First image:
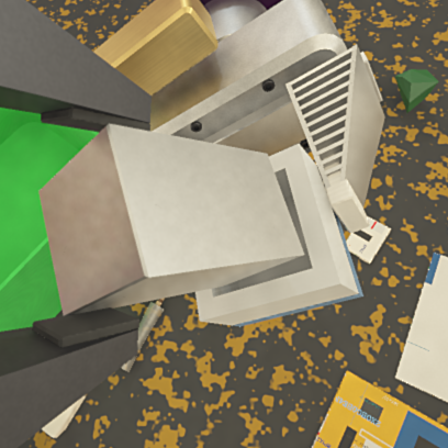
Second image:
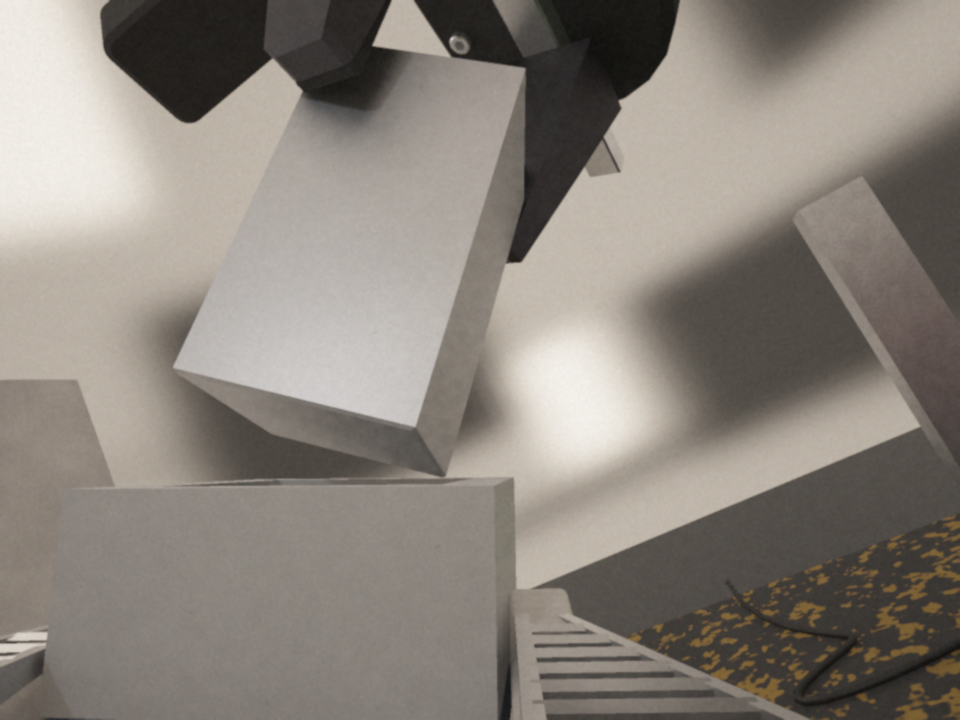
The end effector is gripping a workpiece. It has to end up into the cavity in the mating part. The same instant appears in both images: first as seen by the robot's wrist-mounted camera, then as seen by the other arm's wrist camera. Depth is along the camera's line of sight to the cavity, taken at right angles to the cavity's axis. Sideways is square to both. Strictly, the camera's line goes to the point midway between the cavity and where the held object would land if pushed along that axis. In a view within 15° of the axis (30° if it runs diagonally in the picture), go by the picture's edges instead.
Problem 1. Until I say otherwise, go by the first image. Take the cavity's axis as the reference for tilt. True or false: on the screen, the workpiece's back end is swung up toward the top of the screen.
False
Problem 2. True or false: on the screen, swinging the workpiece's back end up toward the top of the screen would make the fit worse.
False
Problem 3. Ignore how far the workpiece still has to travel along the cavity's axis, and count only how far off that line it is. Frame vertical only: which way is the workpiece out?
Toward the top
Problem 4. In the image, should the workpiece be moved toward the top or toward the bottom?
Bottom
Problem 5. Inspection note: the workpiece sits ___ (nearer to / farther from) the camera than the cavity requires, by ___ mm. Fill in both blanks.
Nearer to, 0.9 mm
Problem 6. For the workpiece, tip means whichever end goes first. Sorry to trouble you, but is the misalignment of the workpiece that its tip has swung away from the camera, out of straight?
No
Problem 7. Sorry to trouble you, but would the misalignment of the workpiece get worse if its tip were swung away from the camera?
No
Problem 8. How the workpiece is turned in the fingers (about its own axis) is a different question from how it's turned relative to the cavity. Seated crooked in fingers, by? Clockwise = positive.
-28°
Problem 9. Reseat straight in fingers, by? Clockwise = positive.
+28°
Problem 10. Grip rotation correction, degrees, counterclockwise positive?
-28°
